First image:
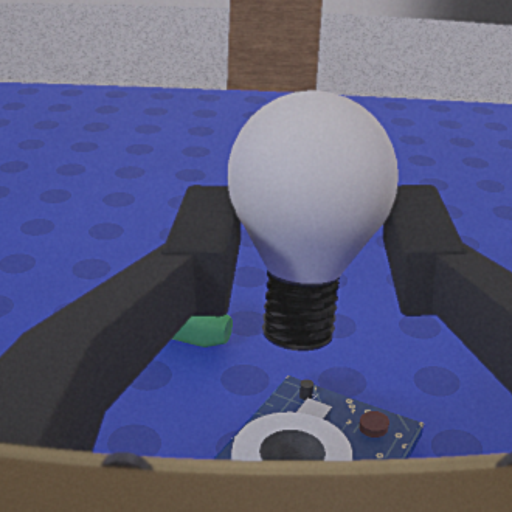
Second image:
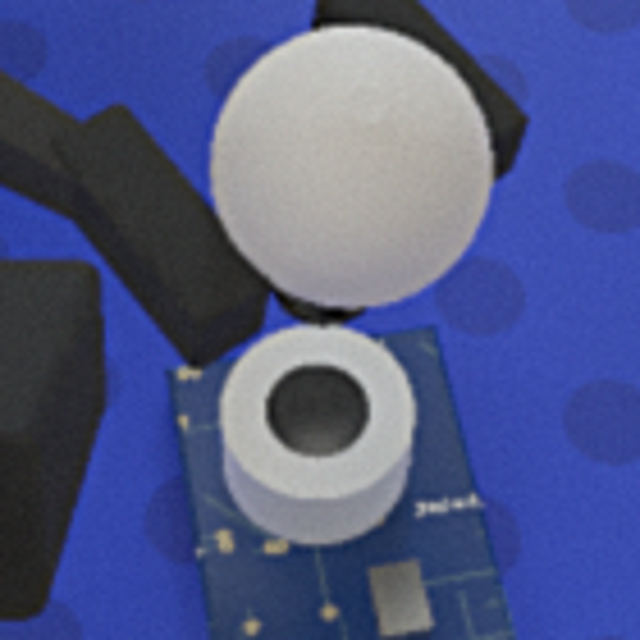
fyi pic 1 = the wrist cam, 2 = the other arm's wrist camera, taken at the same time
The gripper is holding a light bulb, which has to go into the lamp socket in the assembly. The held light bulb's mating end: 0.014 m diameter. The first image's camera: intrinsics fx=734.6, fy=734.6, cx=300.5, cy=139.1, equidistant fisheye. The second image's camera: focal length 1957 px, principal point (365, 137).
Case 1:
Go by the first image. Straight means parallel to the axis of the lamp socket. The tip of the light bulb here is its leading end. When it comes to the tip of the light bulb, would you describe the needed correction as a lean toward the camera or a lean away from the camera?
Away
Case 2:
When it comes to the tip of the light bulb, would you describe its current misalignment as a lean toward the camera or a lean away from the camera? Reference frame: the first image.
Toward
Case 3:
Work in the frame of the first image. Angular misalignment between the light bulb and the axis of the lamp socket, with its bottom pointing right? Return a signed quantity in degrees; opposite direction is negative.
-1
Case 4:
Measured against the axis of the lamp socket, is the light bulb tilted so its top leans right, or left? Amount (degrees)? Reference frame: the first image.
right, 1°
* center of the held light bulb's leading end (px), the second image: (321, 277)
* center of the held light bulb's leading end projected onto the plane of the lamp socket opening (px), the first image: (288, 454)
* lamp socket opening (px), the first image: (292, 451)
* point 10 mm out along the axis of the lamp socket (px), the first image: (295, 419)
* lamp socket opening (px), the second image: (317, 409)
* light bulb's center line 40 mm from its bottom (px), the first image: (317, 130)
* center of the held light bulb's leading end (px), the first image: (297, 335)
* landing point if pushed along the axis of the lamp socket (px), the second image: (317, 401)
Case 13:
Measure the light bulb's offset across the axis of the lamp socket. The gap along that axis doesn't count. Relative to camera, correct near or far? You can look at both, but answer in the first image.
Far
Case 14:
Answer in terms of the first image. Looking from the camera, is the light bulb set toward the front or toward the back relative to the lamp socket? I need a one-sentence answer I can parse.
It is set toward the front.
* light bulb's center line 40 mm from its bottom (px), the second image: (360, 133)
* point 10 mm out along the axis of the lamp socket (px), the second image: (318, 375)
